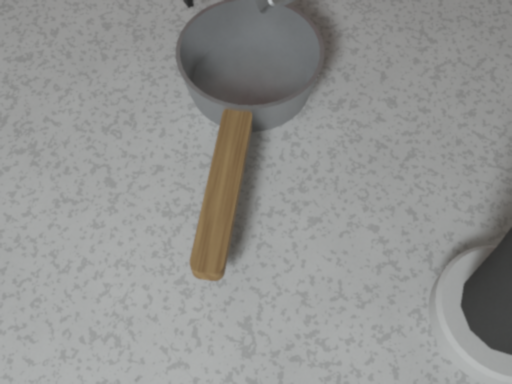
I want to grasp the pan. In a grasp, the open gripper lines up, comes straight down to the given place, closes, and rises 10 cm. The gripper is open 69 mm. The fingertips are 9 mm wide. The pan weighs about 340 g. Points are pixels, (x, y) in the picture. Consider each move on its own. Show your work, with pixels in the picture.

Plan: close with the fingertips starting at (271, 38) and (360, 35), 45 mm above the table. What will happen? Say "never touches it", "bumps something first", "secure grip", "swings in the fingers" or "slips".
Way in: clear.
Between the pads: nothing. They close 7 mm short of it.
Answer: never touches it

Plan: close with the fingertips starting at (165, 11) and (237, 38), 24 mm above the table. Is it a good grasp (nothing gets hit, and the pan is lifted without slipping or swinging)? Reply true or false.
Way in: clear.
The fingers overlap it by 15 mm from their tips.
Width at the pads: 9 mm
Once gripped, the pads press on it about 20° from head-on.
Weight: about 340 g
Center of mass: (247, 82), 63 mm horizontally from the middle of where it's gripped
That's more twist than the pads can resist.
Answer: false
